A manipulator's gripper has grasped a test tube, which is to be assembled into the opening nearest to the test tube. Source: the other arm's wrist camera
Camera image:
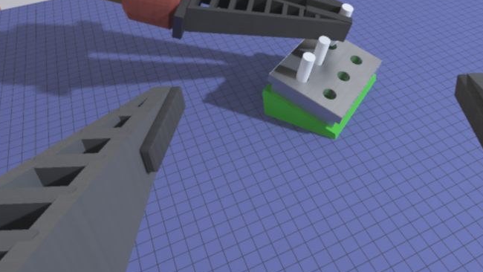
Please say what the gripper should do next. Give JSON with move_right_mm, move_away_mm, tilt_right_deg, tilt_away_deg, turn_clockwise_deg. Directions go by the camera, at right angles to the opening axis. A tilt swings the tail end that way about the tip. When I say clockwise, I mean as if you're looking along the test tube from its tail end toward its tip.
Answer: {"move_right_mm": -0.3, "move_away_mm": -0.1, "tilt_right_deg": -2, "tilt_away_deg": -1, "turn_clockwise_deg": 0}

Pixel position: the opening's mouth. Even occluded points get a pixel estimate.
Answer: (330, 45)

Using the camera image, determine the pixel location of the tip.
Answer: (331, 45)

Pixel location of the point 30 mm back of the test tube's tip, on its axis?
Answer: (344, 16)

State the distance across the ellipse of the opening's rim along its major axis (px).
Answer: 13 px

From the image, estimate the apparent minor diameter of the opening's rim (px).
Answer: 8 px

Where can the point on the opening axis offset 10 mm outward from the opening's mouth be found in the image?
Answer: (334, 35)

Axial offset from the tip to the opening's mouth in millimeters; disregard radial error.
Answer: 0.2 mm

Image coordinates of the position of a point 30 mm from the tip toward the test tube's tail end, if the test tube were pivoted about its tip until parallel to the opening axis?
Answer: (342, 16)

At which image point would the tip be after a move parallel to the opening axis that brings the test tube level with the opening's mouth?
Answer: (331, 45)
